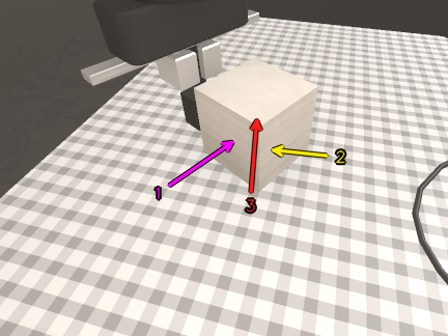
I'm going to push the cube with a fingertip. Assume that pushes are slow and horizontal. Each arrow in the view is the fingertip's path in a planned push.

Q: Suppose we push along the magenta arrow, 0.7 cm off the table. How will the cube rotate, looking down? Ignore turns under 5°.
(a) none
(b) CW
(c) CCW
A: b
